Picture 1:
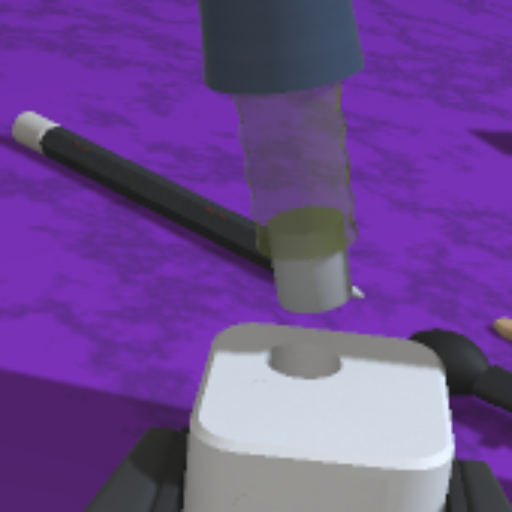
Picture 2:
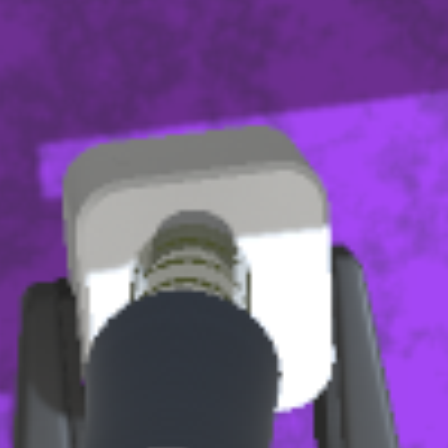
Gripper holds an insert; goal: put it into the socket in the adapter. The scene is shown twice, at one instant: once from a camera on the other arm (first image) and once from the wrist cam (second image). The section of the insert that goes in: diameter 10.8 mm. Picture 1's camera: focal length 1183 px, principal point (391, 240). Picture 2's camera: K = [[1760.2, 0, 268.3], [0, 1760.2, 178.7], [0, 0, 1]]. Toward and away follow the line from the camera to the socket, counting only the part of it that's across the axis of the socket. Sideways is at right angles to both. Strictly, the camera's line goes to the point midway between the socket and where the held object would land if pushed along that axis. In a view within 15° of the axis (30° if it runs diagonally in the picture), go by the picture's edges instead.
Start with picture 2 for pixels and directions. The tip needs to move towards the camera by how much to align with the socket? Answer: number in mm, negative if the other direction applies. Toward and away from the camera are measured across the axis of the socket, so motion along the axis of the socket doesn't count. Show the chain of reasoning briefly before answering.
Picture 2: tip at (194, 246), socket at (180, 261)
Picture 1: tip at (315, 297), socket at (303, 360)
Let g be the gap along the axis, d the offset away from picture 2's camera, and s the offset to the right in picture 2
s ≈ 2.6 mm
In picture 2 it looks -1.1 mm out along the axis: 0.43 g + 0.9 d - 0.01 s = -1.1
In picture 1 it looks 9.3 mm out along the axis: 0.9 g - 0.42 d + 0.15 s = 9.3
Solving: g = 7.6 mm, d = -4.8 mm
Answer: -4.8
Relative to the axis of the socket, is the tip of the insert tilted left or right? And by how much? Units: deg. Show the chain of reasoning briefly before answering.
Tip at (194, 246)
30 mm back along its center line: (184, 360)
If it were straight, that would be at (244, 346)
The difference has a component of 59.8 px left
At about 8.88 px/mm, that's 59.8 / 8.88 = 6.7 mm
Its rear end leans asin(6.7 / 30) = 13° that way, so its tip points right
Answer: Right, 13°
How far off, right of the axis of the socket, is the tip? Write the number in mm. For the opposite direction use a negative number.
2.6
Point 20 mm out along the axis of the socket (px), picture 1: (318, 230)
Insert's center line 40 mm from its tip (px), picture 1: (278, 26)
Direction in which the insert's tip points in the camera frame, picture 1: [0.10, 0.92, 0.38]
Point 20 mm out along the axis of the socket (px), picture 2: (209, 324)
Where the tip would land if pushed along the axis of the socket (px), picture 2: (183, 224)
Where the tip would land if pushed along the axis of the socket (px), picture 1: (310, 345)
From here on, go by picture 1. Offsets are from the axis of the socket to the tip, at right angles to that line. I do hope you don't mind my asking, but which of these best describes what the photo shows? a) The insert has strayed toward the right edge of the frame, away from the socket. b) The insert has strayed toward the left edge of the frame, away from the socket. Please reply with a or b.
a
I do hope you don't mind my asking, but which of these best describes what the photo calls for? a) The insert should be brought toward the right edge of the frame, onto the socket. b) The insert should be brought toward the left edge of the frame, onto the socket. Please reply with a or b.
b
